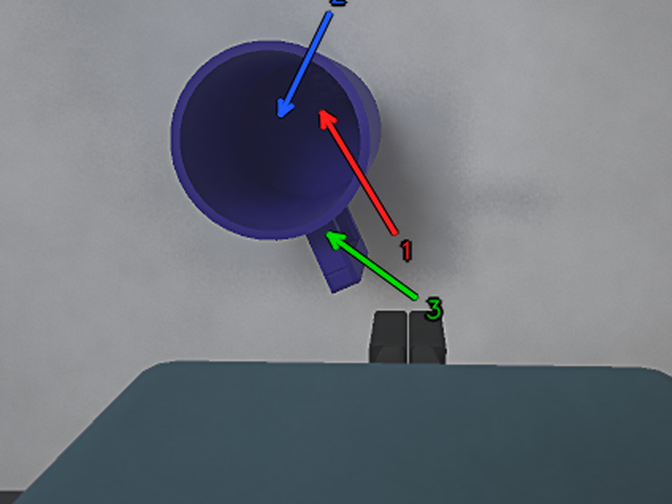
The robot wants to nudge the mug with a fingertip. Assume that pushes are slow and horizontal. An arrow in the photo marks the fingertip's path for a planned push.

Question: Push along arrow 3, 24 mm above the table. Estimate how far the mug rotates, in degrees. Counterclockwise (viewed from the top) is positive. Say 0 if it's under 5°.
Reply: -15
